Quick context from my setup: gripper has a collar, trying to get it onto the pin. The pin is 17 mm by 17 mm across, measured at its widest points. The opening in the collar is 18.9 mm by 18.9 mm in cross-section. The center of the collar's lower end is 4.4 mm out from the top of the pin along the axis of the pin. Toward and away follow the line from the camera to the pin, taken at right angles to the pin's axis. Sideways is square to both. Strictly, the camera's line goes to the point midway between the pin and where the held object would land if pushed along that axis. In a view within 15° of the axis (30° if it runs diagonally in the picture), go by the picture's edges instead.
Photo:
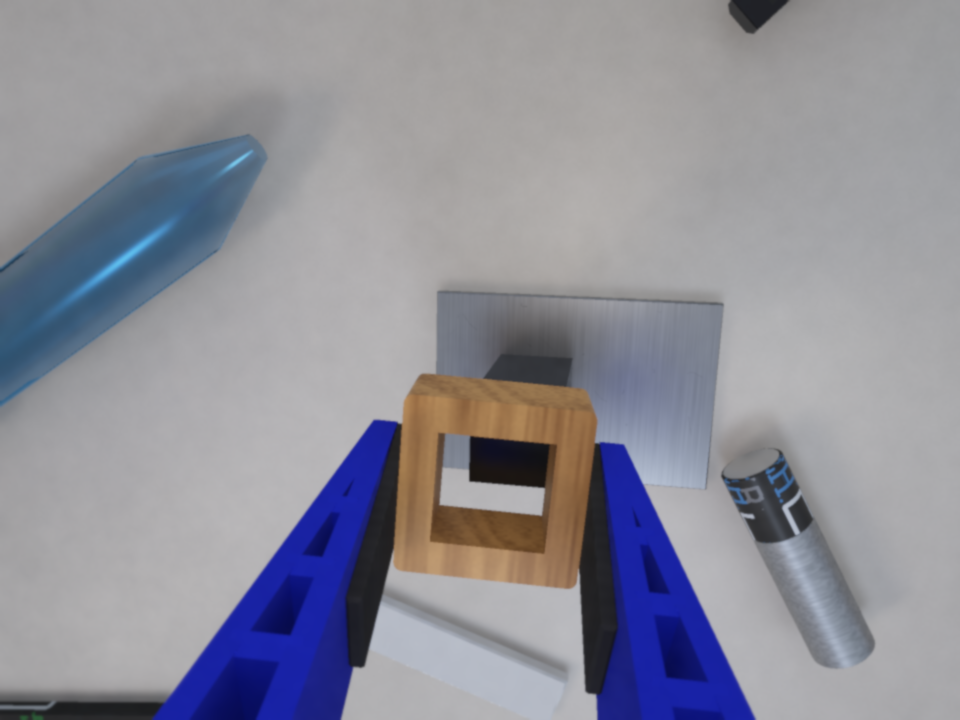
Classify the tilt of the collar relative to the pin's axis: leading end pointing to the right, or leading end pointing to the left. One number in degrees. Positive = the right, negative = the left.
-6.4
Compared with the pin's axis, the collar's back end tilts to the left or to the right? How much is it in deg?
right, 6.4°
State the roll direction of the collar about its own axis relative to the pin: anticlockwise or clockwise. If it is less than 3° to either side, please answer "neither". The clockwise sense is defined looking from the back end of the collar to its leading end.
clockwise
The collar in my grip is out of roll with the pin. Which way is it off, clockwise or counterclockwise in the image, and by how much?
Clockwise, by 3.7°.
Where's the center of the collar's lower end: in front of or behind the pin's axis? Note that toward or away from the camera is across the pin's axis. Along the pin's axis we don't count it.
behind
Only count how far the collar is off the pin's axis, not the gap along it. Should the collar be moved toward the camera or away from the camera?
toward the camera
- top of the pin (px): (514, 442)
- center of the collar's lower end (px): (495, 461)
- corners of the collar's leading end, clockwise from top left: (417, 372), (589, 388), (569, 547), (406, 530)
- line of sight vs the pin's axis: 19.6°
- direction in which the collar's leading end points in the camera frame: [0.06, -0.22, 0.97]
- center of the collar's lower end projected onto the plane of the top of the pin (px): (498, 453)
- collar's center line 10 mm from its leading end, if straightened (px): (486, 482)
